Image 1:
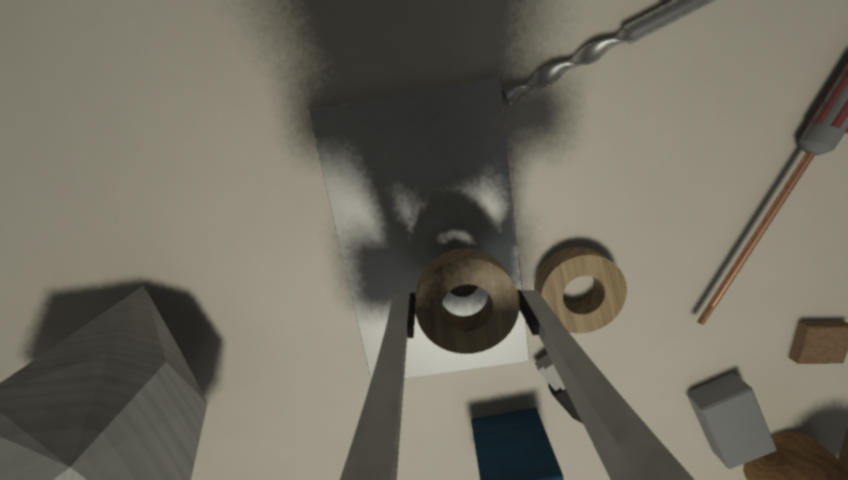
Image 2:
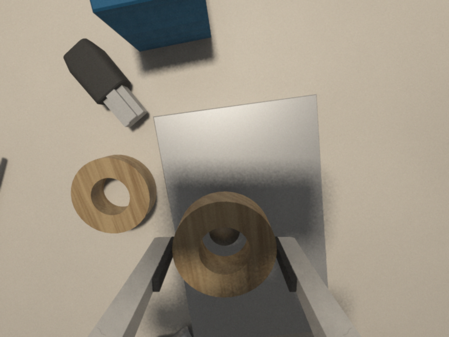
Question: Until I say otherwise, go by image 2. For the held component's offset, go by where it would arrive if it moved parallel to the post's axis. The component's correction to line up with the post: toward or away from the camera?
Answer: Away
